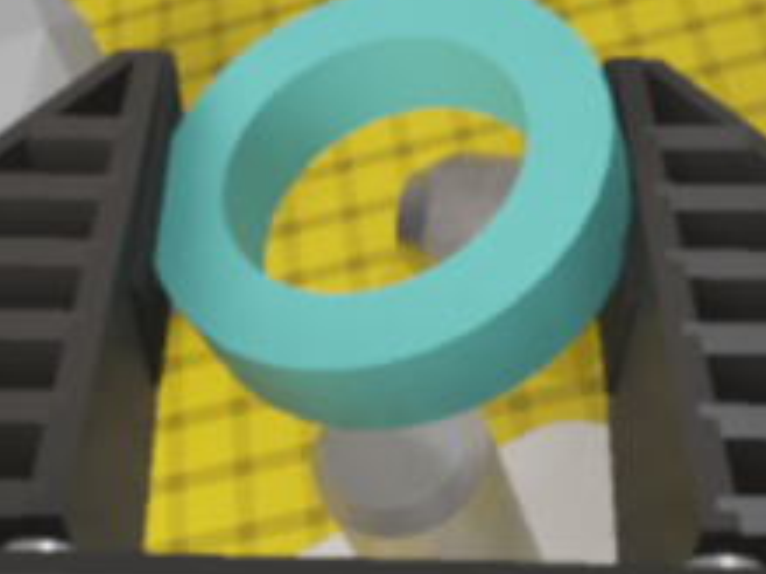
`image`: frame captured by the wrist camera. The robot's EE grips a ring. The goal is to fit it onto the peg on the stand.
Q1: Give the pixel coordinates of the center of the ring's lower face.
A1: (406, 226)

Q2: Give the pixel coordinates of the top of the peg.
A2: (394, 442)

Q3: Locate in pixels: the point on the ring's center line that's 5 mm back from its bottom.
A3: (386, 188)

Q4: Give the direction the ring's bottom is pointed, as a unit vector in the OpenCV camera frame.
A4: [0.33, 0.61, 0.72]

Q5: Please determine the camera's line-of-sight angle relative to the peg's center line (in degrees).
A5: 31°

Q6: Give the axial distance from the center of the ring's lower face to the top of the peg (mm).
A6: 32.7 mm

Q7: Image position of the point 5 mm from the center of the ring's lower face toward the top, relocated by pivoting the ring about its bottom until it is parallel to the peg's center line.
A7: (390, 187)

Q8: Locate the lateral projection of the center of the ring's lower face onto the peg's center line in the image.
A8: (292, 246)

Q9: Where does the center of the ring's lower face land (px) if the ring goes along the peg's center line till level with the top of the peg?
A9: (489, 428)

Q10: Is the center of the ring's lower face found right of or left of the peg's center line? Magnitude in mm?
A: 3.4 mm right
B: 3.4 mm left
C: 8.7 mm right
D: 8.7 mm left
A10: C

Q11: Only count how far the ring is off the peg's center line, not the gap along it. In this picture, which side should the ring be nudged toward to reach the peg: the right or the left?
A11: It should be nudged toward the left.

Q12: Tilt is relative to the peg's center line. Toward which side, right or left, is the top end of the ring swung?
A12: left

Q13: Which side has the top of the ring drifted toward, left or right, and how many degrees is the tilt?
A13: Left, 3°

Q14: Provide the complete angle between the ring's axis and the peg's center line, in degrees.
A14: 4°
